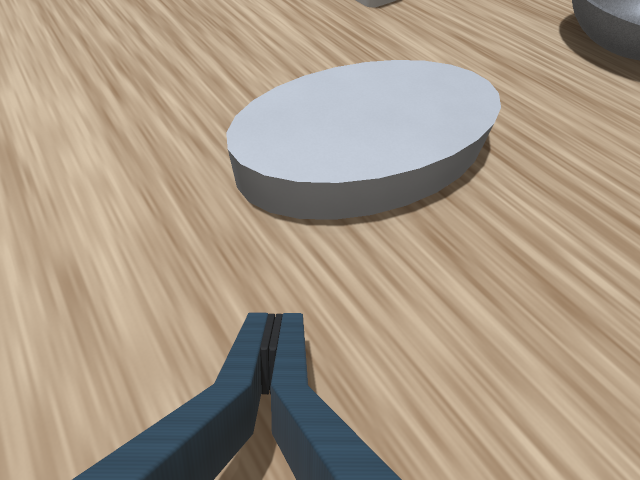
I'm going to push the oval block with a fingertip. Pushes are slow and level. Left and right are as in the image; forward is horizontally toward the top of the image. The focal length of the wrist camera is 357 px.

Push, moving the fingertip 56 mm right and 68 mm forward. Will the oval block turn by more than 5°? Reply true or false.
true
